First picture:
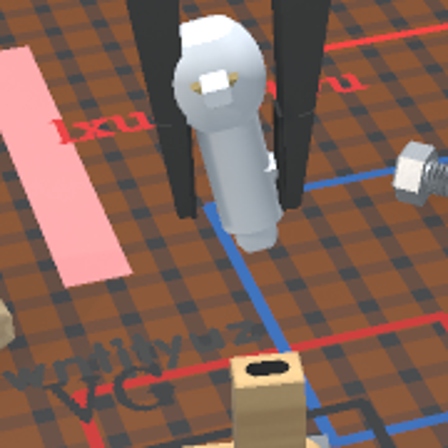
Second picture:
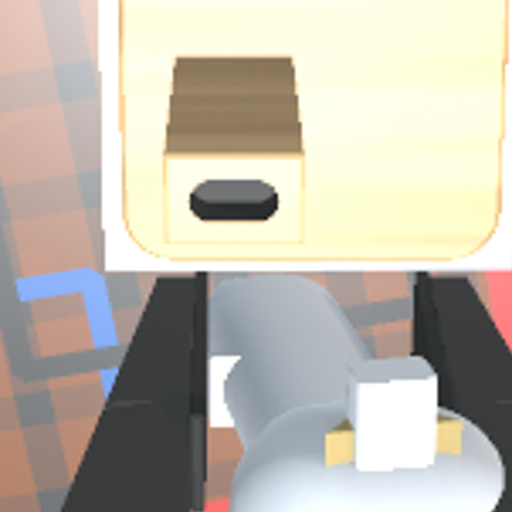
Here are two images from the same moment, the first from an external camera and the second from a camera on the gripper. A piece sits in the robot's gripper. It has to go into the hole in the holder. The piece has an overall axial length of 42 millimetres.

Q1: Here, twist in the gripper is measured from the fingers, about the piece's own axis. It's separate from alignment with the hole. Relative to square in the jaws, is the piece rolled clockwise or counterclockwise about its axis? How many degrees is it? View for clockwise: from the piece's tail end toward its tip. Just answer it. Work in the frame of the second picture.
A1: 0°

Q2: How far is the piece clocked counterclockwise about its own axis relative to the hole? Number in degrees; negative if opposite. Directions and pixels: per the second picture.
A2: 0

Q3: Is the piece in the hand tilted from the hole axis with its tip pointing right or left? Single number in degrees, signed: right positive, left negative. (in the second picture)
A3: -11

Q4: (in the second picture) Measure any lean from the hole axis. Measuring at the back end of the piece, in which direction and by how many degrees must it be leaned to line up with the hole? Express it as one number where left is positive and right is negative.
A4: +11°

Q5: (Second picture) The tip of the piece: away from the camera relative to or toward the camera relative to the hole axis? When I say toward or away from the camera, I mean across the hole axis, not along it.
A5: toward

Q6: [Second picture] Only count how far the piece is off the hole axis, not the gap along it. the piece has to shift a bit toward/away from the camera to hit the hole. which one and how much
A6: away, 4 mm

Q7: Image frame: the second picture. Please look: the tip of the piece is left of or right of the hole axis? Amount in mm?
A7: right, 1 mm

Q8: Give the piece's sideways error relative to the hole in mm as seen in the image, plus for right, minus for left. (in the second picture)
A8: +1 mm
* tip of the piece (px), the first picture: (259,245)
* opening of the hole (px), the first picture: (267,368)
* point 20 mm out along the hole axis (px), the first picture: (265,278)
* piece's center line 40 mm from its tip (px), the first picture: (204,40)
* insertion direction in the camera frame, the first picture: [0.00, 0.73, 0.69]
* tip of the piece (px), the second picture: (251,292)
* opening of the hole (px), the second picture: (233,201)
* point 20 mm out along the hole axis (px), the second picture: (233,287)
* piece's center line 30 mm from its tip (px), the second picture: (358,492)
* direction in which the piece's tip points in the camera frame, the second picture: [-0.19, -0.27, 0.94]
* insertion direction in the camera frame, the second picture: [0.00, -0.28, 0.96]
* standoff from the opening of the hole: 30 mm
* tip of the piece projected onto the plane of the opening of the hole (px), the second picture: (248,162)
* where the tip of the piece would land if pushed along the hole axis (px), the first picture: (263,381)

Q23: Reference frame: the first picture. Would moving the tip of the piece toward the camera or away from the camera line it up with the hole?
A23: away

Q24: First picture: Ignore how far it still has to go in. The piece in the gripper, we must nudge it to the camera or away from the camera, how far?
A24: Away from the camera, 4 mm.
